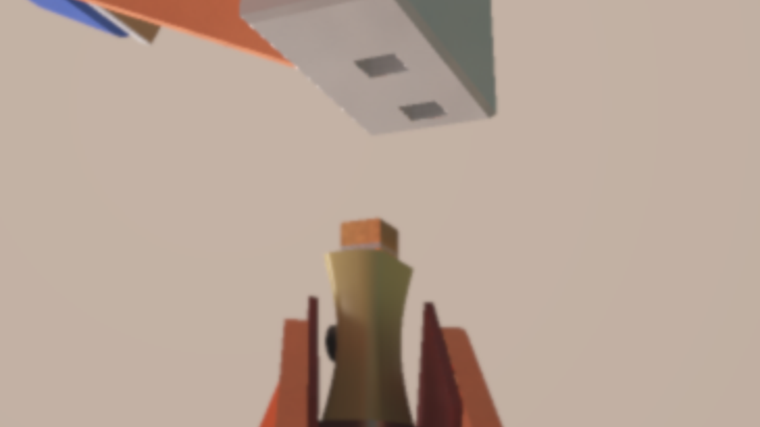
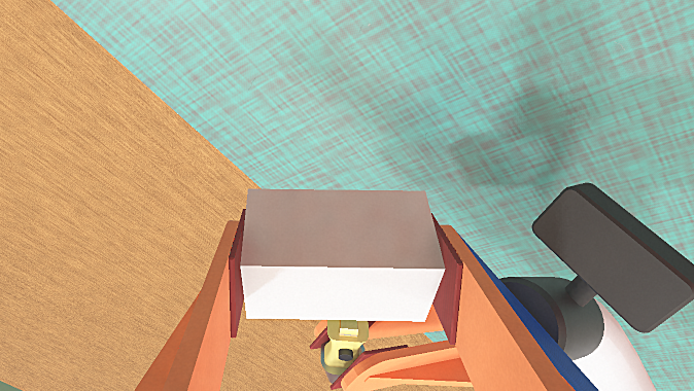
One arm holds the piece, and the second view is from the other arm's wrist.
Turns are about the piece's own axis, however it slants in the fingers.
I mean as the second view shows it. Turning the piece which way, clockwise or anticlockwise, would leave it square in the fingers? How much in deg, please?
anticlockwise, 30.6 degrees

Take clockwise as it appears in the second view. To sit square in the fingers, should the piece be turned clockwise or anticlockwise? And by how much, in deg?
anticlockwise, 30.6 degrees

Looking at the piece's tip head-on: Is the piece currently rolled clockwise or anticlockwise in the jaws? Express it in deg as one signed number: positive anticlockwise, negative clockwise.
-30.6

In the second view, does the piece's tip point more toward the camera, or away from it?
toward
